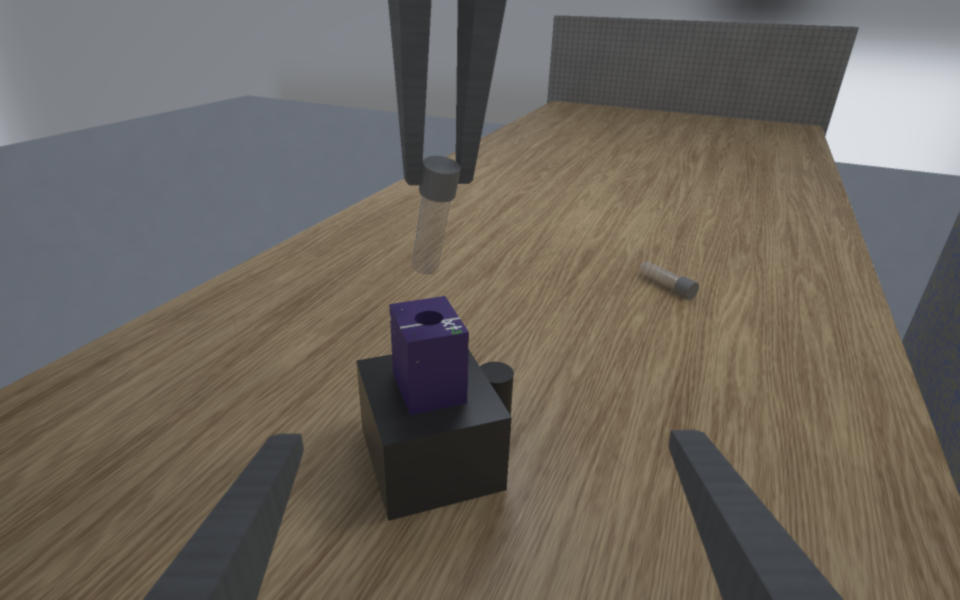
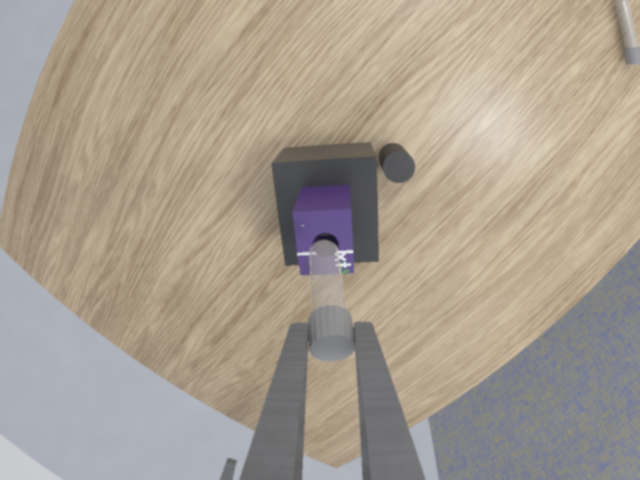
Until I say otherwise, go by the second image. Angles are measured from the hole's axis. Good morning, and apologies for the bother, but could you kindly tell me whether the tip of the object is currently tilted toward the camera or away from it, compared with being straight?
Toward
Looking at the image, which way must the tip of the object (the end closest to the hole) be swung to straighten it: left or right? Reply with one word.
right
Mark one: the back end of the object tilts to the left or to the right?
right
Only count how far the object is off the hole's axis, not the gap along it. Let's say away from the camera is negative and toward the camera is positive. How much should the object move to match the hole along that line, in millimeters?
-8.1 mm
